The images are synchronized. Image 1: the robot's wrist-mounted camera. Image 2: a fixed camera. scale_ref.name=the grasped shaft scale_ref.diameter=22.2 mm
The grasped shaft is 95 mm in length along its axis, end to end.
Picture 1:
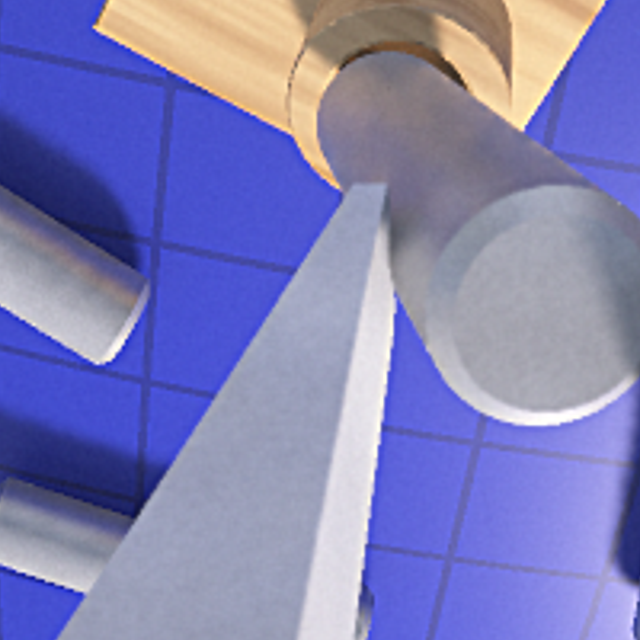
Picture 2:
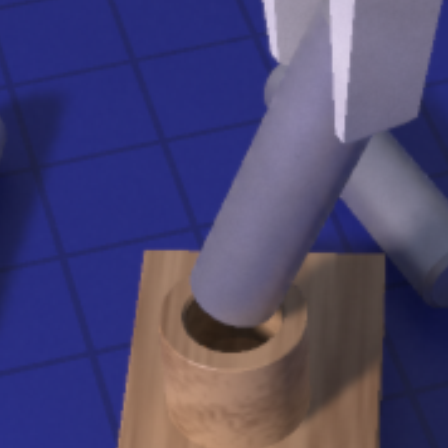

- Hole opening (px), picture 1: (398, 110)
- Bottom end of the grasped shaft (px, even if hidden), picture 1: (386, 121)
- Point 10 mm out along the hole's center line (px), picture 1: (393, 138)
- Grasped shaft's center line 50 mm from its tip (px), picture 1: (451, 196)
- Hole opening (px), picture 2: (233, 314)
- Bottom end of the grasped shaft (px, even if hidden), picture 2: (232, 293)
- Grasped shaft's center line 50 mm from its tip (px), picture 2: (302, 156)
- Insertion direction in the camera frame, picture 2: [0.05, 0.61, 0.79]
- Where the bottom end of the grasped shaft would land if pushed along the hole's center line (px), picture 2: (233, 310)
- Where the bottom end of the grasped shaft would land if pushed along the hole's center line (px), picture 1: (389, 105)
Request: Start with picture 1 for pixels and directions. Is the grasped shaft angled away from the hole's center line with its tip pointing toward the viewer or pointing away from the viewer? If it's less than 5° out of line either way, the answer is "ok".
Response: Away
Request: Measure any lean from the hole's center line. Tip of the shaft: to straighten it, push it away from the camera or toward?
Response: Toward
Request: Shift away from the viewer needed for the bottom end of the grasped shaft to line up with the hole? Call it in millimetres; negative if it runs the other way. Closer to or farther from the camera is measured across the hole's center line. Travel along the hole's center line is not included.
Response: 1
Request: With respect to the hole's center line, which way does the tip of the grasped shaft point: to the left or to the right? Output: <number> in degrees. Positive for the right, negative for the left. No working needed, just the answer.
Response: -11
